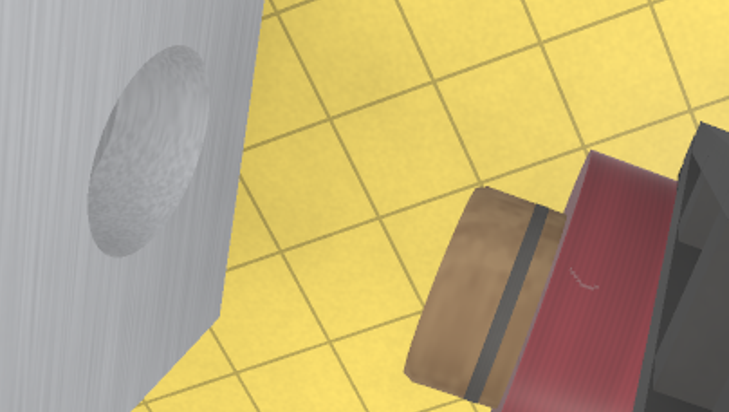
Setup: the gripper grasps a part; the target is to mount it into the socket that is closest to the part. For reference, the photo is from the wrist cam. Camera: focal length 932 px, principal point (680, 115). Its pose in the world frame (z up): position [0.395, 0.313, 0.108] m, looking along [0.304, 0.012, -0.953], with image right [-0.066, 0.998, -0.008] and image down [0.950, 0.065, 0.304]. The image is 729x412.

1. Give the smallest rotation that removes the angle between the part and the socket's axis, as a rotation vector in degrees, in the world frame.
[0, 0, 6]

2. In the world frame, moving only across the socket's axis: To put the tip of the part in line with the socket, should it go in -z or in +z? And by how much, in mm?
-z, 0.8 mm

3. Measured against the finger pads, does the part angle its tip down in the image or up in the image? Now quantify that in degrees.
0°

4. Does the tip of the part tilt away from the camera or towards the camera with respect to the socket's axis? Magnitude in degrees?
Towards, 3°

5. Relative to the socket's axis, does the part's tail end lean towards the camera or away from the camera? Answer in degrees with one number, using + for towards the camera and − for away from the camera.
-3

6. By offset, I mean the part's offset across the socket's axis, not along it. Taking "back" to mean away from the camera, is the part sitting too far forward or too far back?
too far back

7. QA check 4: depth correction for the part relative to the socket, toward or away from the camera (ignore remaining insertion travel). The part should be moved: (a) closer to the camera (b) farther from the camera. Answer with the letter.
a

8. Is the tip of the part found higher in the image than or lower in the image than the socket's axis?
Lower

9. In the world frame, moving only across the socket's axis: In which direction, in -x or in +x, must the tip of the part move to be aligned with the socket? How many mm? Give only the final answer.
-x, 5.1 mm

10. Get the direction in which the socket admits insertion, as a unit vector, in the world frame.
[-0.20, -0.98, 0.00]

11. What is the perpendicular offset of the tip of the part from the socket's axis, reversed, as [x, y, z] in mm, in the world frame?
[-5.1, 1.0, -0.8]
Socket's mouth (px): (154, 150)
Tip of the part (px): (441, 278)
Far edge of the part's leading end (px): (448, 276)
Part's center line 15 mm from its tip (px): (590, 329)
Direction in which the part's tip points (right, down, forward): [-0.93, -0.35, -0.11]
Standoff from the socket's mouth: 28.1 mm
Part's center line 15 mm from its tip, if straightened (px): (595, 316)
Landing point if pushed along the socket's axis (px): (144, 204)
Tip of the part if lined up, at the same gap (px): (454, 226)
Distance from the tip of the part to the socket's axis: 5.2 mm
